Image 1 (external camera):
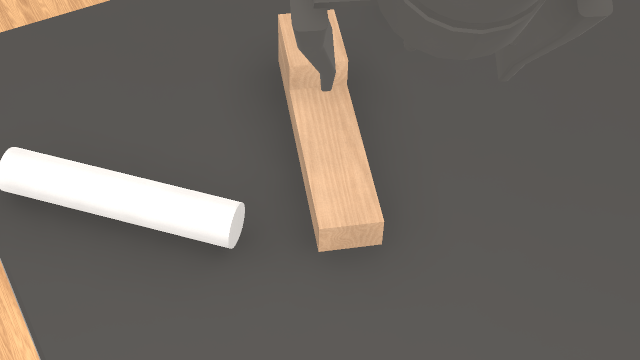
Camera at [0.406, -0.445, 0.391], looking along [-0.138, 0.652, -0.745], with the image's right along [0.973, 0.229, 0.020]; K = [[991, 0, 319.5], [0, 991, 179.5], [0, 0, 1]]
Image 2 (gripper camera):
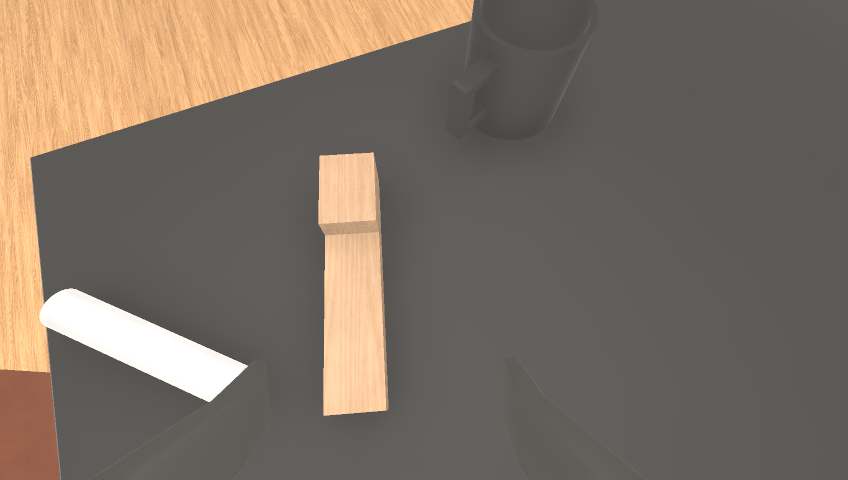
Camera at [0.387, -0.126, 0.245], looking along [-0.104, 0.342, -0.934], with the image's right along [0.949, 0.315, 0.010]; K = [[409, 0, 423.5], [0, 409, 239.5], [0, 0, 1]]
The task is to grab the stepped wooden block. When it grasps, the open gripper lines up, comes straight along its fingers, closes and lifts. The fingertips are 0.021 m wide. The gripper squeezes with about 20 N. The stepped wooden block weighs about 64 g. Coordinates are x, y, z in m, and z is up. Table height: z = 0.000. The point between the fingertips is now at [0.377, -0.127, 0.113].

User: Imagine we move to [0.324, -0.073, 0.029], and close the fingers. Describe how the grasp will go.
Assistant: The fingers miss it, and close on air.

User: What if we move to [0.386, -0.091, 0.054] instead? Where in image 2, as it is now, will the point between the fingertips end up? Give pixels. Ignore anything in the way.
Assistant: [441, 319]

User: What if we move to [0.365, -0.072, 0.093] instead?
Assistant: [409, 241]

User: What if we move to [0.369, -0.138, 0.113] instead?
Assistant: [348, 418]
